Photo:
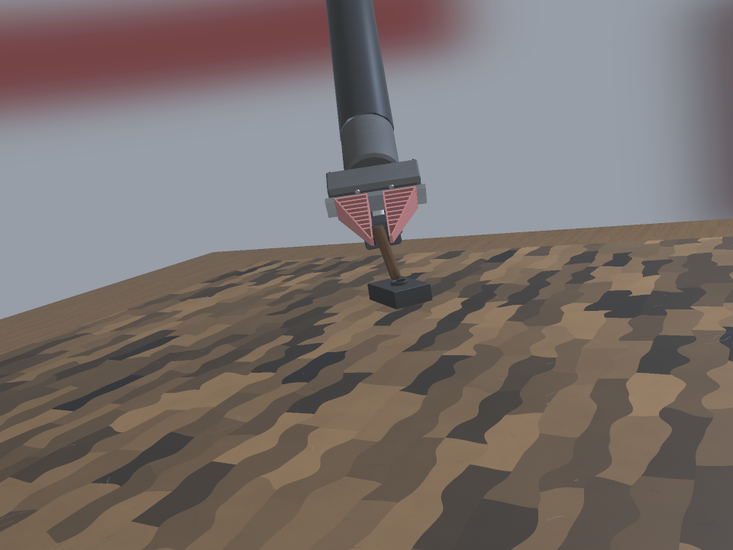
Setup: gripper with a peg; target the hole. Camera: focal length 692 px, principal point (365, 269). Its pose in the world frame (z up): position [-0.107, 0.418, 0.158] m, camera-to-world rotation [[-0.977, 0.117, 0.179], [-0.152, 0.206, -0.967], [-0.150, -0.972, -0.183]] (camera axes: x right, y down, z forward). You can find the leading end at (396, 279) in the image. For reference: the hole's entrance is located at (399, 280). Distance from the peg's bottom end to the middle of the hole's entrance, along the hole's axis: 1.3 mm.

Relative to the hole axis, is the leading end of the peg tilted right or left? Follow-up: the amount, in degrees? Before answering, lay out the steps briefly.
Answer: Leading end at (396, 279)
50 mm back along its center line: (379, 231)
If it were straight, that would be at (389, 228)
The difference has a component of 10.6 px left
At about 1.05 px/mm, that's 10.6 / 1.05 = 10.1 mm
Its top leans asin(10.1 / 50) = 12° that way, so its leading end points right
Answer: Right, 12 degrees

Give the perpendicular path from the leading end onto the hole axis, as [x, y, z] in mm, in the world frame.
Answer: [-1.9, -0.3, 0.0]

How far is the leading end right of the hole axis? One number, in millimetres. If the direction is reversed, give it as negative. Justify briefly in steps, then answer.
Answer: Leading end at (396, 279), hole at (399, 280)
Gap along the axis ≈ 1.3 mm
Pushed straight in, it lands at (397, 280)
Its miss has a component of 2.0 px left
Scale that way ≈ 1.03 px/mm
Offset = 2.0 / 1.03 = 1.9 mm
Answer: -1.9

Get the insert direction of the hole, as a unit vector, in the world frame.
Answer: [0.00, 0.00, -1.00]

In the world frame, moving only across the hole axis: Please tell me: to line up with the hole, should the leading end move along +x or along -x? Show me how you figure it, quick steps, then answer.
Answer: Move right ≈ 1.9 mm, along [-0.99, -0.14, 0.00]
Move farther from the camera ≈ 0.1 mm, along [0.14, -0.99, 0.00]
x: 1.9 × -0.99 + 0.1 × 0.14 = -1.9 mm
Answer: -x

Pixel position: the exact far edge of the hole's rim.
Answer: (398, 279)

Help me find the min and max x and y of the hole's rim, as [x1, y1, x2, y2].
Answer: [393, 279, 404, 282]

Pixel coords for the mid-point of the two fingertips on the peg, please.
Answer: (381, 240)

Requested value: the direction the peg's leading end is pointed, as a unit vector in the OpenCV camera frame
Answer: [0.35, 0.92, 0.17]

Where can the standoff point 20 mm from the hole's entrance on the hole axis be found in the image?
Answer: (396, 260)

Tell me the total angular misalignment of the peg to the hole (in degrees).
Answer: 12 degrees
